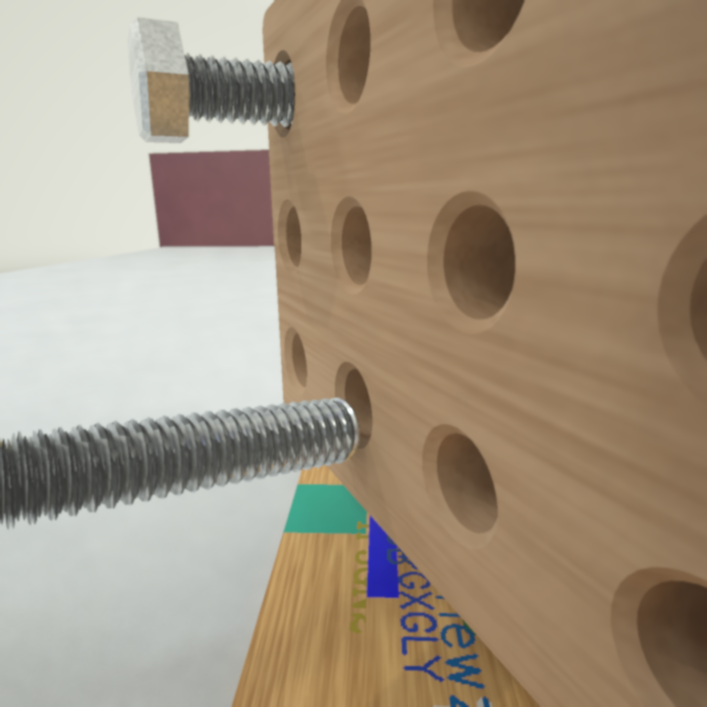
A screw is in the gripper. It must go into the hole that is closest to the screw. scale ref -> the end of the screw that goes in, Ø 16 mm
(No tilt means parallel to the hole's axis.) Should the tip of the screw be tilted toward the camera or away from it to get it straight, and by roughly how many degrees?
Toward the camera, 15°
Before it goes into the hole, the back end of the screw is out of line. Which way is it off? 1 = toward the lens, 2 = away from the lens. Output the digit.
1
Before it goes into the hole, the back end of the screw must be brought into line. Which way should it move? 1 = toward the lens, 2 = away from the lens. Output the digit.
2
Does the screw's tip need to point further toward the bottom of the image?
No
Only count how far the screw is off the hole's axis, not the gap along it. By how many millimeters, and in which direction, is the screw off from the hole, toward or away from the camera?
2.9 mm away from the camera
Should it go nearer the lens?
Yes
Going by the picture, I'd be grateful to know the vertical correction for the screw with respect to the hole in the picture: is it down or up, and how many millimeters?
Up, 5.3 mm
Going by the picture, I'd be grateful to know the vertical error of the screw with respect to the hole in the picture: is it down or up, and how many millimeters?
Down, 5.3 mm
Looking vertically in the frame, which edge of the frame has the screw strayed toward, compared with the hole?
The bottom edge
